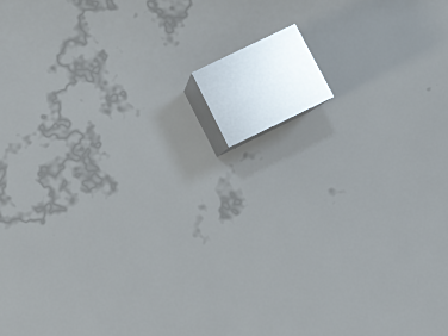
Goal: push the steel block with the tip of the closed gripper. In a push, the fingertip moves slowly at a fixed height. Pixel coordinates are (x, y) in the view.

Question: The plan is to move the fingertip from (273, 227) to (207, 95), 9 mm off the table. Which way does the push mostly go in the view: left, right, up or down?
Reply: up

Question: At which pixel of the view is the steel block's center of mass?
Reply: (253, 93)

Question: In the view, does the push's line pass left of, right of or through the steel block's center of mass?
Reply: Left of it

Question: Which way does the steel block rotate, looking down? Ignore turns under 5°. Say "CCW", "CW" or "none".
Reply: CW
